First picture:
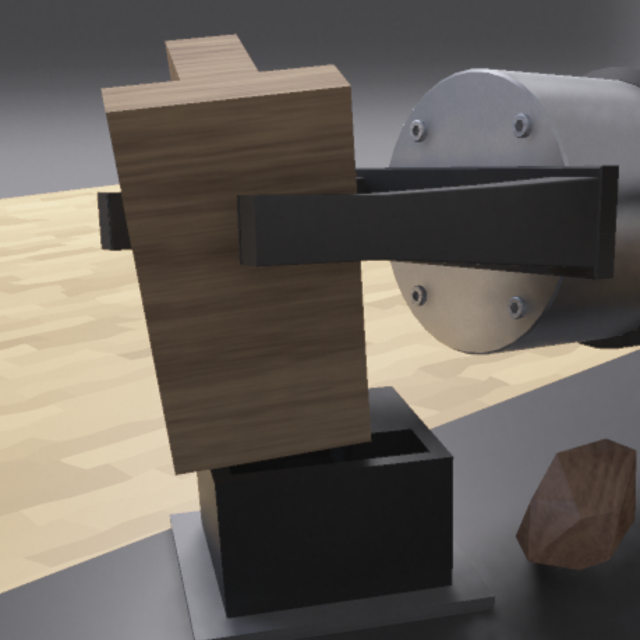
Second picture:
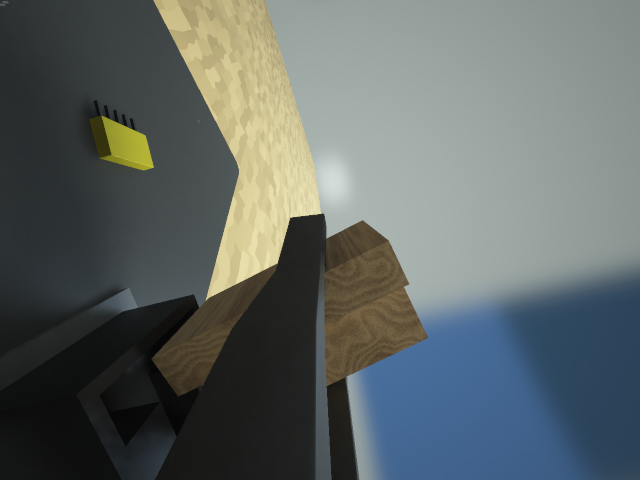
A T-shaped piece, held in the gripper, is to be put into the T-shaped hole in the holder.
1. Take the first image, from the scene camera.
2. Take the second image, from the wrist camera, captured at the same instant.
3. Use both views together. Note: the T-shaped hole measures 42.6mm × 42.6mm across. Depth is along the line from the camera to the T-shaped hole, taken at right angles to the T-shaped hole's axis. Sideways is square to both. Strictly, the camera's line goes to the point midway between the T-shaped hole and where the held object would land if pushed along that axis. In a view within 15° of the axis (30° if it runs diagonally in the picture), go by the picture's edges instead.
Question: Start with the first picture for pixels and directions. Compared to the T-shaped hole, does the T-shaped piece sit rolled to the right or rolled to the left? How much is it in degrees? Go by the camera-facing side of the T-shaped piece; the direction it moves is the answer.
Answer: 0 deg
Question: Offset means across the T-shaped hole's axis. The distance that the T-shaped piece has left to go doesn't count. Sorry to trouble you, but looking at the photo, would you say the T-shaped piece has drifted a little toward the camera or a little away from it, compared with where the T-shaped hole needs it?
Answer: toward
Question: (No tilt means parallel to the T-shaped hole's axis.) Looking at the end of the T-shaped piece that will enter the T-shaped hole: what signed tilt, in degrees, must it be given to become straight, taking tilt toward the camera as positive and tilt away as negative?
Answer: 13°
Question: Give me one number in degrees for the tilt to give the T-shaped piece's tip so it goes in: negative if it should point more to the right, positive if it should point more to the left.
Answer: +2°
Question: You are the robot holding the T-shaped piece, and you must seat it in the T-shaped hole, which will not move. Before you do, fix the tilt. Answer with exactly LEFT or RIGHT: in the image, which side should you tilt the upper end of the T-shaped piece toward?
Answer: RIGHT
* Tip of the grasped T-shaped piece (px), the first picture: [258, 407]
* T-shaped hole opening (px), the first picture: [313, 429]
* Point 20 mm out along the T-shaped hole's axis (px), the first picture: [309, 343]
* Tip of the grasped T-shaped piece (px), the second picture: [216, 368]
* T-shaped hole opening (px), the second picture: [182, 397]
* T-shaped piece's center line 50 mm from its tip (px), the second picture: [339, 308]
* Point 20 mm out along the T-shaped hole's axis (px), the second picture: [240, 385]
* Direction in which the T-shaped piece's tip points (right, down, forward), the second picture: [-0.89, 0.45, 0.05]
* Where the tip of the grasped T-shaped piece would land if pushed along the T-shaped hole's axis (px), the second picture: [200, 371]
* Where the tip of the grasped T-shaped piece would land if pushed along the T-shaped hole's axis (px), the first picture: [260, 435]
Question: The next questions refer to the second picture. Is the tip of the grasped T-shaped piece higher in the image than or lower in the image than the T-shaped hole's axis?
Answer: Higher
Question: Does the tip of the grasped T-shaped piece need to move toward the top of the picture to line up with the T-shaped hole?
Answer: No
